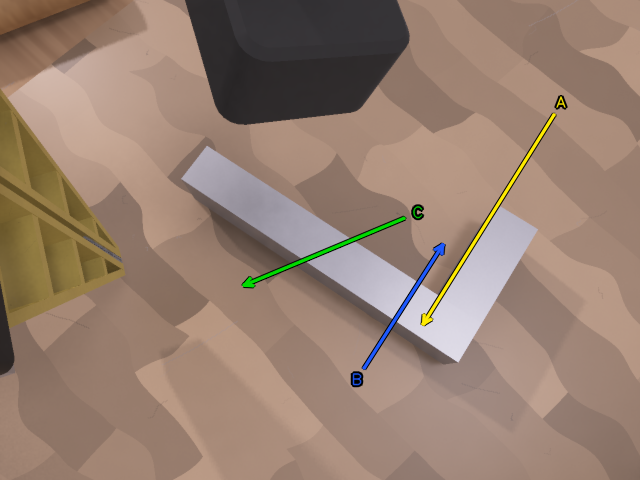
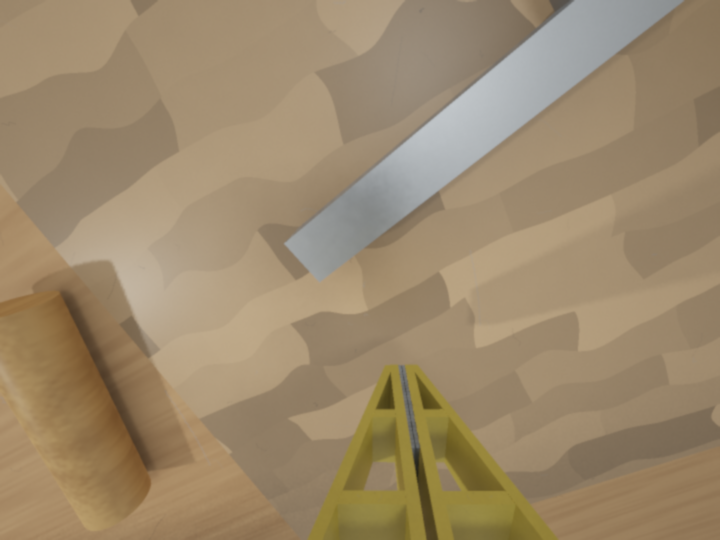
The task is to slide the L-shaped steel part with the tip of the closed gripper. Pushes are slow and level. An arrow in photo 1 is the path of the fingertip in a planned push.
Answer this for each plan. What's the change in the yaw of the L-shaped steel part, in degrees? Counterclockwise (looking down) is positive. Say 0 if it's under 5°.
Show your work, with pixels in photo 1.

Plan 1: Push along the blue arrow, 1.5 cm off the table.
Center of mass: (365, 259)
Path: (364, 368) to (442, 245)
Looking along the push, its line passes 2.2 cm right of the center of mass.
Pushing on the right turns it counterclockwise.
Answer: 34
